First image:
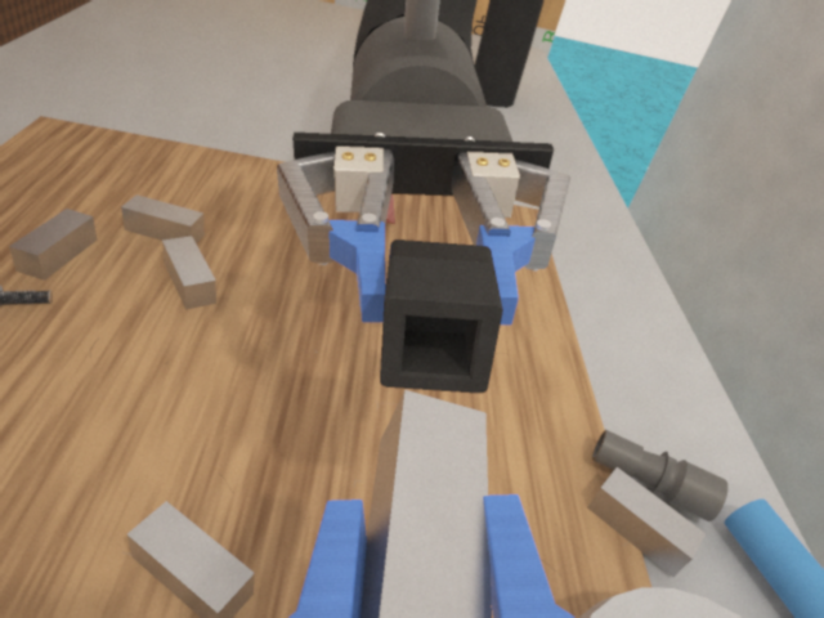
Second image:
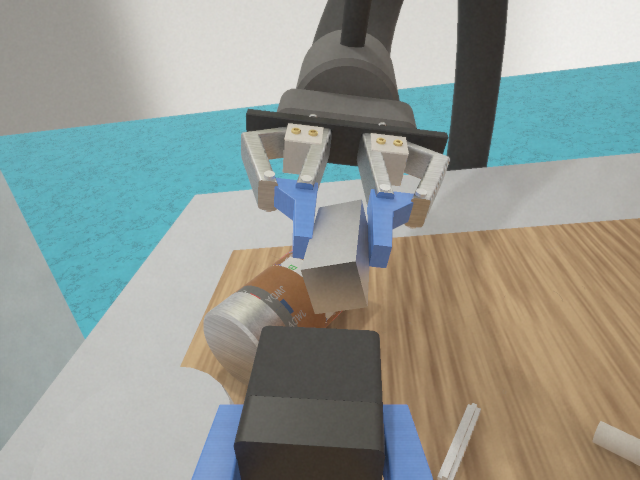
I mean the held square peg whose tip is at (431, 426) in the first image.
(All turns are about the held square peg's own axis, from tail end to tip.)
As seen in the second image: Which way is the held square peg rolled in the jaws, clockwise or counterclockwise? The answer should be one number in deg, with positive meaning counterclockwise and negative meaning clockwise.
+21.0

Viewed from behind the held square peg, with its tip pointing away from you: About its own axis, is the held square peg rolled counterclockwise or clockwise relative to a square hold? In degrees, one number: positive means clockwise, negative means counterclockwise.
+21.0

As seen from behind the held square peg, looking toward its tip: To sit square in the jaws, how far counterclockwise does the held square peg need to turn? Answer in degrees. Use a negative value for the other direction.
+21.0
